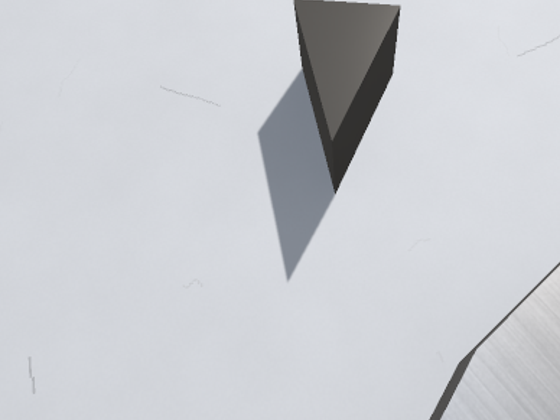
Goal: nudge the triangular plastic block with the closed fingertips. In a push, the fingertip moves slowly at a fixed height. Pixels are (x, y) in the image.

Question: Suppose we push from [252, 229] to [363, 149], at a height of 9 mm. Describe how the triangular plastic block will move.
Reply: It slides, and turns counterclockwise by about 60° (seen from above).
